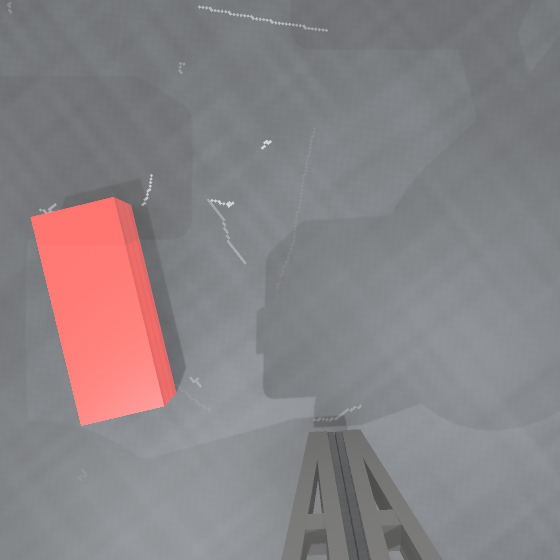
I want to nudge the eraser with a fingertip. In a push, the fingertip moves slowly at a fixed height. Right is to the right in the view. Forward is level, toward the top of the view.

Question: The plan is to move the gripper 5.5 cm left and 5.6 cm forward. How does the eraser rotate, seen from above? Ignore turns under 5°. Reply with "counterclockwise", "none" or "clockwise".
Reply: counterclockwise

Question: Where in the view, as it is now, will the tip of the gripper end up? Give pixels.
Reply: (121, 221)
